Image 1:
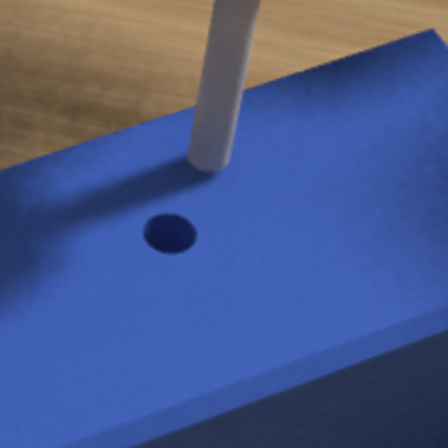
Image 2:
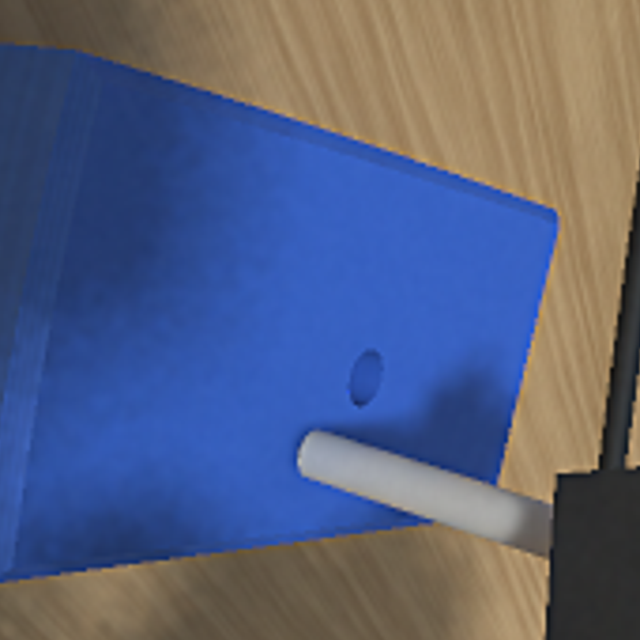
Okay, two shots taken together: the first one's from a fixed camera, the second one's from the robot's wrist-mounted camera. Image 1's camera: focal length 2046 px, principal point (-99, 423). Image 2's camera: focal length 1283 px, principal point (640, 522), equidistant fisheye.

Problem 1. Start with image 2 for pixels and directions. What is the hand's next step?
Shift the held peg 8.8 mm toward the top of the picture and 7.5 mm away from the viewer. Then slide it straight in.
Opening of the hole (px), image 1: (169, 233)
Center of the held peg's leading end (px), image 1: (207, 158)
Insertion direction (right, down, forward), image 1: [-0.01, 0.59, 0.81]
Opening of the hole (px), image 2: (366, 378)
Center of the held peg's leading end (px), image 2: (310, 452)
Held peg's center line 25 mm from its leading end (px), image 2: (531, 525)
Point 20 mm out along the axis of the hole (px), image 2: (534, 427)
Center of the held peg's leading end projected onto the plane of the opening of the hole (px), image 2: (301, 449)
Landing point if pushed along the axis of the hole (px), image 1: (206, 165)
